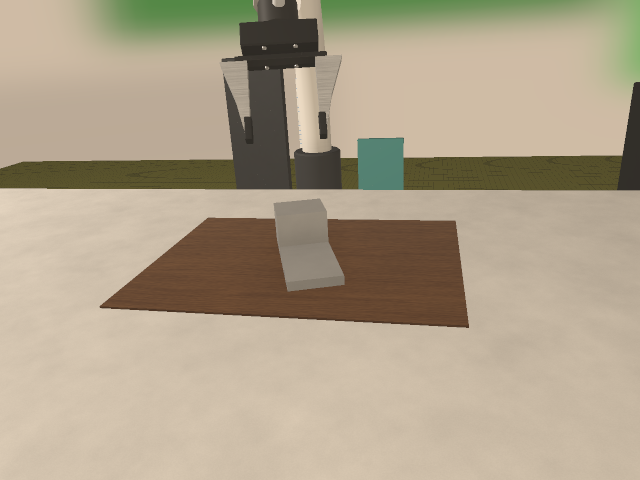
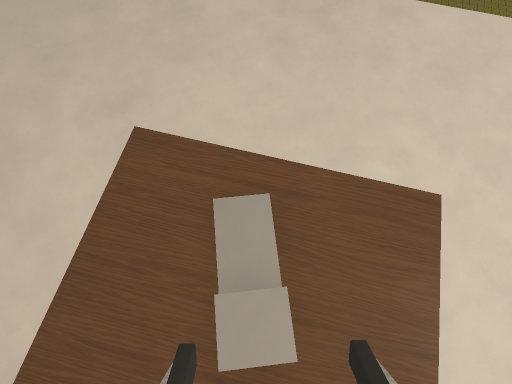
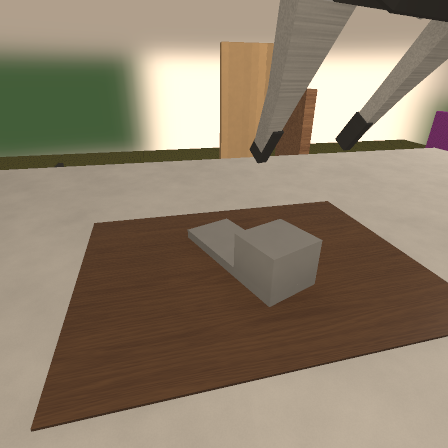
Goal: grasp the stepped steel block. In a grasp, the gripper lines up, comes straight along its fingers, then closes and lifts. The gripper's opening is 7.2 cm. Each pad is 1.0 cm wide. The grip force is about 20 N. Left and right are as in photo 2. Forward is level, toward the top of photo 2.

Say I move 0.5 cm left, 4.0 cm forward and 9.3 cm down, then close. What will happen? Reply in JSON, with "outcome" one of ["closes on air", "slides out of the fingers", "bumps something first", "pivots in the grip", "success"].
{"outcome": "success"}

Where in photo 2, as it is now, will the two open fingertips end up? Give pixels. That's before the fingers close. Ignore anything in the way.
(212, 285) and (302, 283)

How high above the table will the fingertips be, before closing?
2.6 cm

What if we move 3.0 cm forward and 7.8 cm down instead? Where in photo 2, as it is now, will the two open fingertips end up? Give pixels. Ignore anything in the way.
(216, 297) and (313, 295)

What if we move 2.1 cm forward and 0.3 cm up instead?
(198, 307) and (346, 304)
